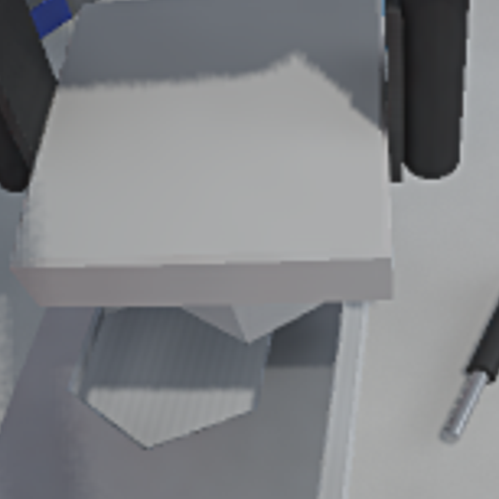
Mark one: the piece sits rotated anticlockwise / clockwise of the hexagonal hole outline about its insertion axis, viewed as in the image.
anticlockwise

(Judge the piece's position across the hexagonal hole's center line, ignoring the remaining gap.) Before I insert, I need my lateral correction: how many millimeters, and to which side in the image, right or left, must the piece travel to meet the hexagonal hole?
22 mm, left

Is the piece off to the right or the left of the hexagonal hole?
It's off to the right.

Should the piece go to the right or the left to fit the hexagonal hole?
It should go to the left.

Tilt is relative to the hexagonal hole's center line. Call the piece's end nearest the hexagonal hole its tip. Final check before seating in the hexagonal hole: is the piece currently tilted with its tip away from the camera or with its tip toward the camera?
It is tilted with its tip 10° away from the camera.

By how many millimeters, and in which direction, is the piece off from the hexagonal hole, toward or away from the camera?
11 mm away from the camera

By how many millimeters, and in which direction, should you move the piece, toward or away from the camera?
11 mm toward the camera

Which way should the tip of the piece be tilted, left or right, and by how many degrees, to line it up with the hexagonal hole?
Left, 5 degrees
